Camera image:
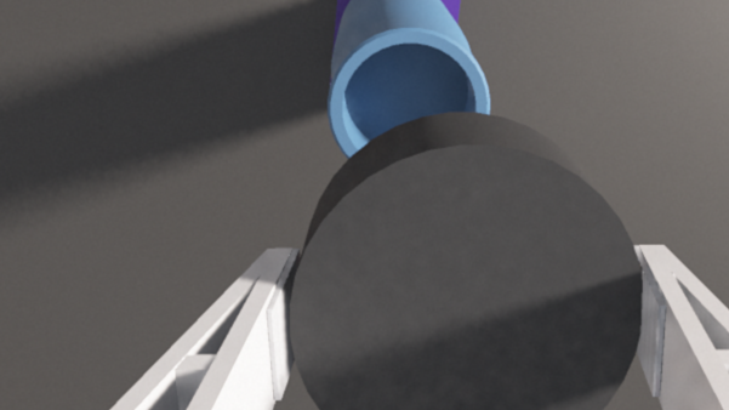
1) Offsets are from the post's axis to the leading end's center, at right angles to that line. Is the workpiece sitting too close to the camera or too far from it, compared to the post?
Too far

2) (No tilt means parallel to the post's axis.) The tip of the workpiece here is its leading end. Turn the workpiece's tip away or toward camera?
toward

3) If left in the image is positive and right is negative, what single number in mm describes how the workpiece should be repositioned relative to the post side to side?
+3.4 mm

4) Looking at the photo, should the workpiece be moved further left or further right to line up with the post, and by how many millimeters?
Further left, 3.4 mm
